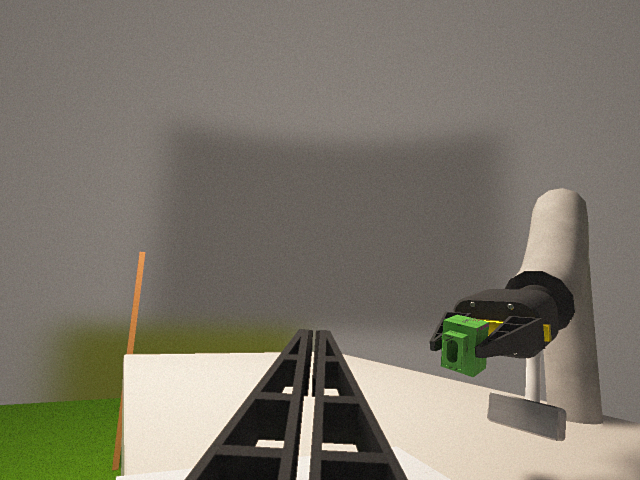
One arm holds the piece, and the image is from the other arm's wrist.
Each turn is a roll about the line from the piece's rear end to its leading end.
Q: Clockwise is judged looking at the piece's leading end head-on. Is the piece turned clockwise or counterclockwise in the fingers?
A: Clockwise
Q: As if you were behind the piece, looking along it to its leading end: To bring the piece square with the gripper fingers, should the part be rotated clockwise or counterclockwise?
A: Clockwise
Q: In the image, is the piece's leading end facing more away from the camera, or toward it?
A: Toward
